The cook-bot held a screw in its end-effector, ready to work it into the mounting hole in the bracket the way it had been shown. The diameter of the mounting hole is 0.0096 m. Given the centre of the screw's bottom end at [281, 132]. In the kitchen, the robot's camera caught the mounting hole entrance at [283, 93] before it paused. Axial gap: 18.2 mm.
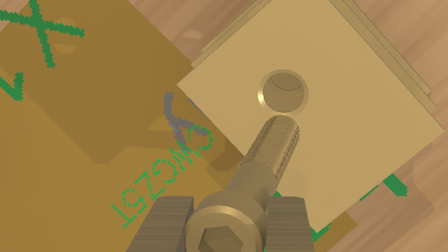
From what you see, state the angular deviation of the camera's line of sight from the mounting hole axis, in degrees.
16.7

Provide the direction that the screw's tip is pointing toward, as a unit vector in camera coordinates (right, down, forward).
[0.15, -0.25, 0.96]

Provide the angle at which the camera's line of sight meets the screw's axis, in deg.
20.7

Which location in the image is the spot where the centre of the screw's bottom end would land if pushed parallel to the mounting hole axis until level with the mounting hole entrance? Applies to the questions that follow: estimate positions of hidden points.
[287, 106]

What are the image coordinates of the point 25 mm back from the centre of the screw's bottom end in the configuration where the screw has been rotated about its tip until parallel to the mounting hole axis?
[271, 176]

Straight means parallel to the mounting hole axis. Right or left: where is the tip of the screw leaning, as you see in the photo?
right

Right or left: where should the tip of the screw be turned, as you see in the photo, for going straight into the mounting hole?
left

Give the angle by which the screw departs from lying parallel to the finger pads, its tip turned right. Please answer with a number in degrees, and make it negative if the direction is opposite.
9.3

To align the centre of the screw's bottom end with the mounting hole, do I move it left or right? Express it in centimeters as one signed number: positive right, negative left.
-0.2

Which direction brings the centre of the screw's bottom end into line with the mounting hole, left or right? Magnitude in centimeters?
0.2 cm left

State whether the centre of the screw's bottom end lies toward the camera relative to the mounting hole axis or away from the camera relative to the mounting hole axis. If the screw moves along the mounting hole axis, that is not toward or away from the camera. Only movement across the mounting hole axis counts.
Away

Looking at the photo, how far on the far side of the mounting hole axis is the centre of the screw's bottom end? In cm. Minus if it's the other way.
0.3
